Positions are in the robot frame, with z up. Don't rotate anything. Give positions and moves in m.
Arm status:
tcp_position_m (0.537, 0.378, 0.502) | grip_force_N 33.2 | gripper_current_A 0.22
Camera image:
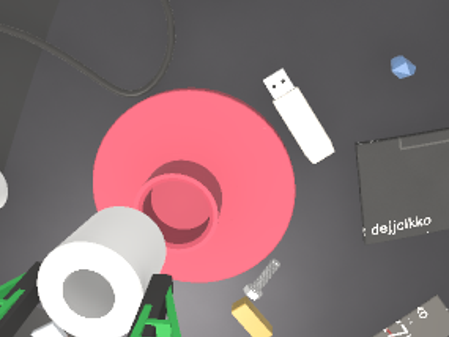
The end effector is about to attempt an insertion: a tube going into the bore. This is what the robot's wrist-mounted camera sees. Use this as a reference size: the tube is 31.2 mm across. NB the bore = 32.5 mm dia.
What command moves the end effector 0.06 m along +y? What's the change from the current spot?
(0.000, 0.060, 0.000)
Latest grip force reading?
33.2 N
